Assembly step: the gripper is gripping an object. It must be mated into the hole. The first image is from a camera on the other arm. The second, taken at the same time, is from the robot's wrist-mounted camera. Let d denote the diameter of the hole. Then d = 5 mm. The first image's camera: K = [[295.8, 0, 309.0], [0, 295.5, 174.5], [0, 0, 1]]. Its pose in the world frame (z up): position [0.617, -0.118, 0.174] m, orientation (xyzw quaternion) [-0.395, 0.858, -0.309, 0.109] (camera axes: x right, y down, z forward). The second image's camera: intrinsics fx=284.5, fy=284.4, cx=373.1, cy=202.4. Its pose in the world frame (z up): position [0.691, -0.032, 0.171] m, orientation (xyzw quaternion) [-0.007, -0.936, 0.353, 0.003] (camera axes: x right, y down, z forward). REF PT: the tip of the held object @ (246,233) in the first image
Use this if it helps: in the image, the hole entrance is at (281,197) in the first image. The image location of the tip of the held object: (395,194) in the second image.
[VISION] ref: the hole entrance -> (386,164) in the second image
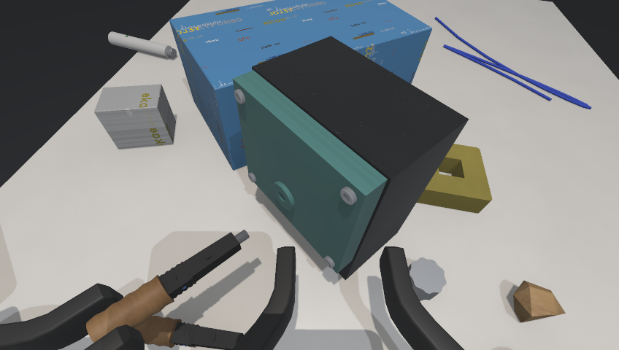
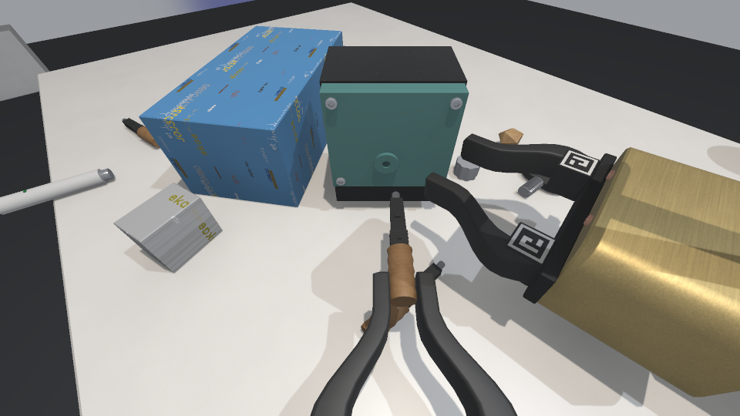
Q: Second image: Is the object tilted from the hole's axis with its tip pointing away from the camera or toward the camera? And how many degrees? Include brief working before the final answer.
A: If it were straight, the object would be seen about 47° from end-on
It's seen about 47° from end-on
Its back end leans 47 - 47 = 0°
Answer: 0 degrees
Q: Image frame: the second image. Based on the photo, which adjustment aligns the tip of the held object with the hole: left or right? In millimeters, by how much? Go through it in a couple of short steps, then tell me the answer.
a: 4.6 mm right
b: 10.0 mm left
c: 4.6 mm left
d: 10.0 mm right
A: Tip at (395,194), hole at (386,164)
Gap along the axis ≈ 23.3 mm
Pushed straight in, it lands at (393,167)
Its miss has a component of 7.4 px right
Scale that way ≈ 1.6 px/mm
Offset = 7.4 / 1.6 = 4.6 mm
Answer: c
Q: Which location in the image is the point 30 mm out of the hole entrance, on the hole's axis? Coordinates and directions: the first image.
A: (227,232)
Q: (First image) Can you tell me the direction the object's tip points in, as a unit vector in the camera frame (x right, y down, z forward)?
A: [0.76, -0.49, 0.44]
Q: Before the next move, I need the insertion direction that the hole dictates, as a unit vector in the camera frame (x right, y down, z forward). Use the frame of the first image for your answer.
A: [0.76, -0.49, 0.44]
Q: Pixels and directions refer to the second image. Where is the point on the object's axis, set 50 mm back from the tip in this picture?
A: (401,273)
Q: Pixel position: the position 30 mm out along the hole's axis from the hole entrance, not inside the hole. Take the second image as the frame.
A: (387,200)
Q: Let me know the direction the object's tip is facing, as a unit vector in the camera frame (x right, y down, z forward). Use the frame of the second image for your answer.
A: [0.00, -0.75, 0.66]
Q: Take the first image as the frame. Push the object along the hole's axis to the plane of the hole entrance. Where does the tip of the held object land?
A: (287,205)
